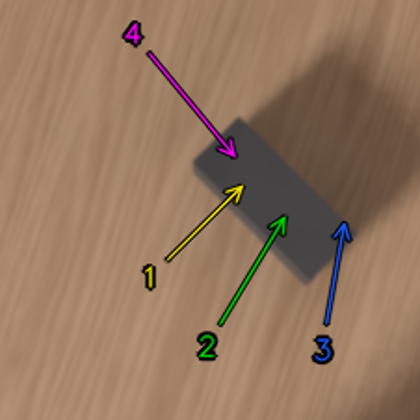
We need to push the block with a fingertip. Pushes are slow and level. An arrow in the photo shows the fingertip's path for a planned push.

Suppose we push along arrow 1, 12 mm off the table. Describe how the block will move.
It slides, and turns clockwise by about 25° (seen from above).
